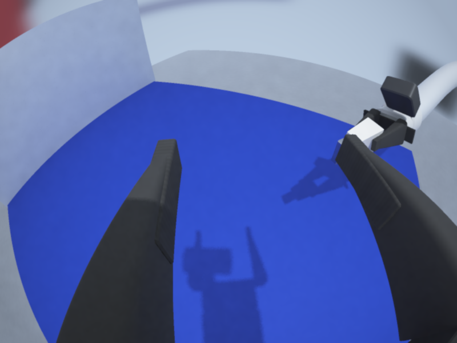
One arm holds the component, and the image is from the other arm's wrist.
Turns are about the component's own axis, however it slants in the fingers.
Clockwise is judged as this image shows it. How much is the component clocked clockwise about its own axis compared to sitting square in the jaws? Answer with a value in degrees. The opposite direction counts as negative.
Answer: +15
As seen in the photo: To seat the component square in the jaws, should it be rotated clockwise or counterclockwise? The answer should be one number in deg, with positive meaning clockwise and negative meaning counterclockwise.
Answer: -15
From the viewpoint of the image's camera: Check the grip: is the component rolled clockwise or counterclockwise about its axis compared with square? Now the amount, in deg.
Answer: clockwise, 15°
